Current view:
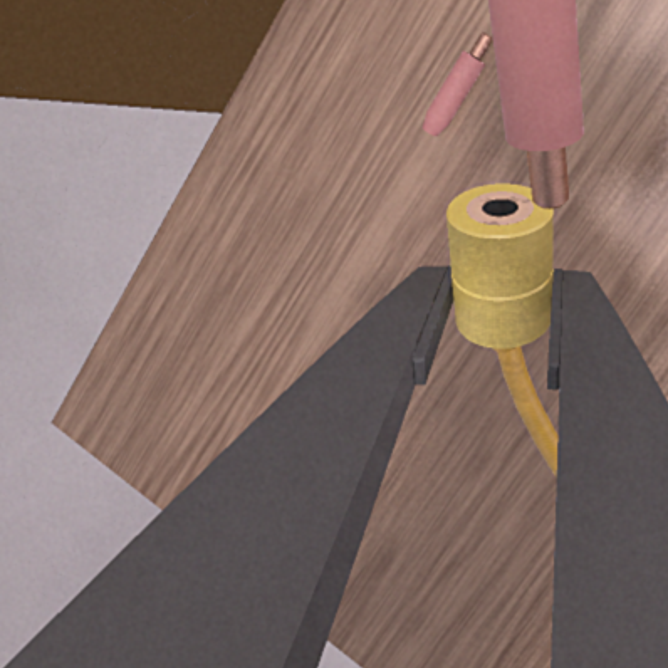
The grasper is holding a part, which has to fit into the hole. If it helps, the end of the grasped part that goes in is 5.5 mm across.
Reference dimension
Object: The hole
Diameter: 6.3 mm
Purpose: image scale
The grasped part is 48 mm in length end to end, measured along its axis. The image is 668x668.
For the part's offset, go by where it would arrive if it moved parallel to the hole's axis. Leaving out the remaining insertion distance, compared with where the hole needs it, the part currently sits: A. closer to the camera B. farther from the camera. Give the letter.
A
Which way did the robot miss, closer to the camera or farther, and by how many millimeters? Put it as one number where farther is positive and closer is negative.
-12.4 mm
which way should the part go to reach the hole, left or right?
left
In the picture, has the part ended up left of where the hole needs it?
No
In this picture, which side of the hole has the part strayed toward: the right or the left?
It has strayed toward the right.
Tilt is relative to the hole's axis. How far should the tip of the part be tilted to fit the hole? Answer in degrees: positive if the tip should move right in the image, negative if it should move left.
-5.1°
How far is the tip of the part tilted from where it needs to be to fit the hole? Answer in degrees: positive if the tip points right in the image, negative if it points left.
+5.1°
